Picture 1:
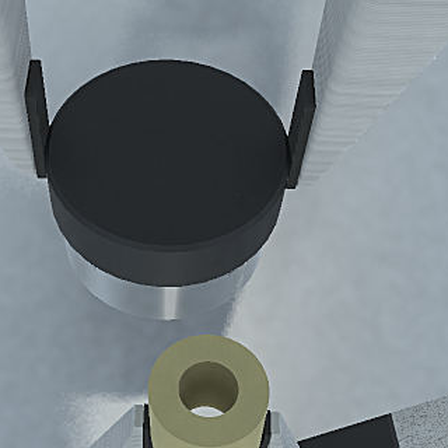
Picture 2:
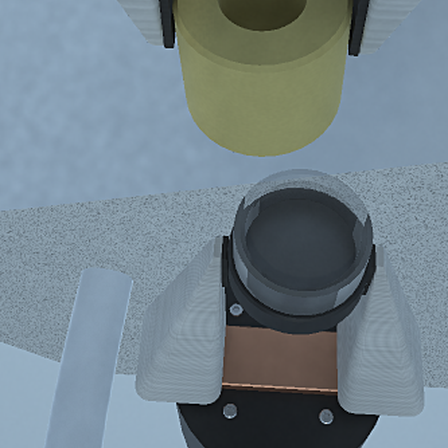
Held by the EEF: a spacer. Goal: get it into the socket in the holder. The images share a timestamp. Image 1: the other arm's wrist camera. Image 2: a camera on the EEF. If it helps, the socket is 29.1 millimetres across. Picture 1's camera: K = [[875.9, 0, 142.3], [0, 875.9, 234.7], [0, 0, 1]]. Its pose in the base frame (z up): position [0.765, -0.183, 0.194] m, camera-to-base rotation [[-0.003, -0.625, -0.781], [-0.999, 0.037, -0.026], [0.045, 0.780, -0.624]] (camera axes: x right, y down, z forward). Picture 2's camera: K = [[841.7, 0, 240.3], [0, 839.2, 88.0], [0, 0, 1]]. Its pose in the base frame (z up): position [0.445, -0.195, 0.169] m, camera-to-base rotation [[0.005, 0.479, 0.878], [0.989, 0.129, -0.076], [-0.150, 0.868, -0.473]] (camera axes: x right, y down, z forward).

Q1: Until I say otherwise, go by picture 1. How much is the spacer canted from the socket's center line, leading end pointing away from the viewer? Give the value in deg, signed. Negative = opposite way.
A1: 1
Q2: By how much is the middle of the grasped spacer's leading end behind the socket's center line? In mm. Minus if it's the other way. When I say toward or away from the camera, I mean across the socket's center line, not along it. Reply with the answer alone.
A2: -0.5
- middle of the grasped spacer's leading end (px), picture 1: (208,388)
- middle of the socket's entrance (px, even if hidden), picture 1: (163,232)
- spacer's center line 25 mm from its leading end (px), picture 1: (205,429)
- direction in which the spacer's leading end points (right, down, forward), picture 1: [-0.03, -0.56, -0.82]
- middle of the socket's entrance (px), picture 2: (303,230)
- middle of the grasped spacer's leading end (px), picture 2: (263,88)
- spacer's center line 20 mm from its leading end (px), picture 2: (262,22)
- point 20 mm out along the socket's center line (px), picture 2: (309,193)
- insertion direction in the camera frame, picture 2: [-0.01, 0.56, 0.83]
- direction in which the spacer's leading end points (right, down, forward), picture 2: [0.03, 0.55, 0.84]
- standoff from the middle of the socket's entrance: 64.0 mm
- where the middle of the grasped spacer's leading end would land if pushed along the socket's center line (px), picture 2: (254,232)
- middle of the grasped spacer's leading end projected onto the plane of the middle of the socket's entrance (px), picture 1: (232,241)
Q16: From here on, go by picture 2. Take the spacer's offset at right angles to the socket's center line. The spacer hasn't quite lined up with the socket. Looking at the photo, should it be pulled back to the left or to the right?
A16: It should be pulled back to the right.
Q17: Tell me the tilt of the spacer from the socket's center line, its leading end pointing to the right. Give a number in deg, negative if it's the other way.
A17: 2
